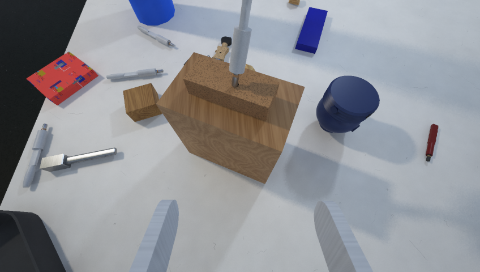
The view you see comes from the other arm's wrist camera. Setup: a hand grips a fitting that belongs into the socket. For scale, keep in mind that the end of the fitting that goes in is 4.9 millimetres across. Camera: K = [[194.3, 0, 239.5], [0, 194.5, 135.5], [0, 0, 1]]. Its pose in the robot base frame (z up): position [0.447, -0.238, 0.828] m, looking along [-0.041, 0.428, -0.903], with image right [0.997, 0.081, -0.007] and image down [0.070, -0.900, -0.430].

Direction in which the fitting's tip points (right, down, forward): [-0.15, 0.70, 0.69]
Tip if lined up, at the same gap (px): [235, 83]
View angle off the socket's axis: 40°

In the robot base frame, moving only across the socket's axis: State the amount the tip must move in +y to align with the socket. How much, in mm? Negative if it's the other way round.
1.8
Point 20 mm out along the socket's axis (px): [234, 64]
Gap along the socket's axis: 1.0 mm

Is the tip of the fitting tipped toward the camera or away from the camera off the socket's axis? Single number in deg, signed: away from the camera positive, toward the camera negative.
-20

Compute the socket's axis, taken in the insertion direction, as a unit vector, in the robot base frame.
[0.00, 0.00, -1.00]
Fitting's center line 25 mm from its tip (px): [239, 52]

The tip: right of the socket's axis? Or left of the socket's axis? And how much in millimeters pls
Left, 0.8 mm
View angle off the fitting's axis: 60°
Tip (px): [234, 85]

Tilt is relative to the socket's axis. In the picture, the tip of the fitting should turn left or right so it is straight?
right

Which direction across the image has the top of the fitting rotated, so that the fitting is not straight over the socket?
Right
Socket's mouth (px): [235, 84]

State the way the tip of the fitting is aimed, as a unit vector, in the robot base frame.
[-0.13, -0.35, -0.93]
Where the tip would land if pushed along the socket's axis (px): [234, 86]
